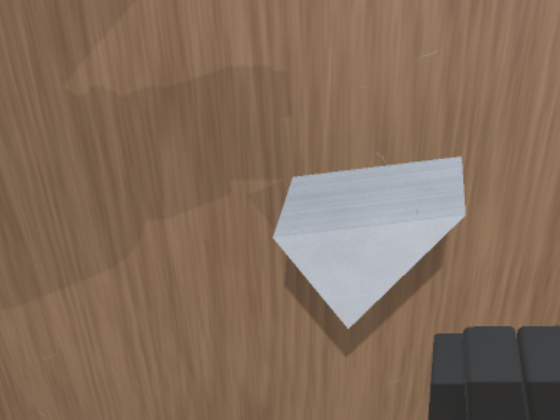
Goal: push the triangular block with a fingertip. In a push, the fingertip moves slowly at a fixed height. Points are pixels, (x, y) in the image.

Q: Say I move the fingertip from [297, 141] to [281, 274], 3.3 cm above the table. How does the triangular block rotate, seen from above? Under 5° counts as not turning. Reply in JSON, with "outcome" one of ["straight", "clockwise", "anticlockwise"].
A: {"outcome": "anticlockwise"}

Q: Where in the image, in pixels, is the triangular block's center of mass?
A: [365, 230]

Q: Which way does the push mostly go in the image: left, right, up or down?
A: down
